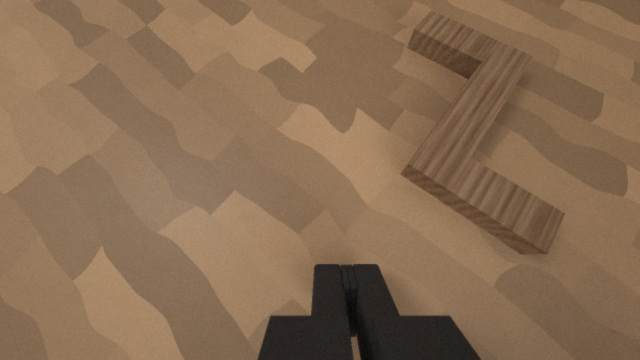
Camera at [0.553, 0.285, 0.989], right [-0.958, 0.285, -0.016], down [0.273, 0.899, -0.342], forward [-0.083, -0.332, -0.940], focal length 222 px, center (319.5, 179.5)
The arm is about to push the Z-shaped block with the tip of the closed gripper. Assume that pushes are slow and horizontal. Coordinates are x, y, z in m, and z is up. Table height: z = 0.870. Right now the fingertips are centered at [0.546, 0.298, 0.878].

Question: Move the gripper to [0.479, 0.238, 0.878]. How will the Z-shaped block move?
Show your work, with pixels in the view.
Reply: The push goes from [346, 286] to [423, 136].
In the view, it goes mostly up.
The center of mass is at [469, 113].
The push's line passes left of the center of mass.
Pushing up, left of the center of mass, turns it clockwise.
Answer: It slides, and turns clockwise by about 5° (seen from above).

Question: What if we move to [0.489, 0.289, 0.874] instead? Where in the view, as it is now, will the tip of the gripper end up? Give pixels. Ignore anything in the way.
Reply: [446, 230]
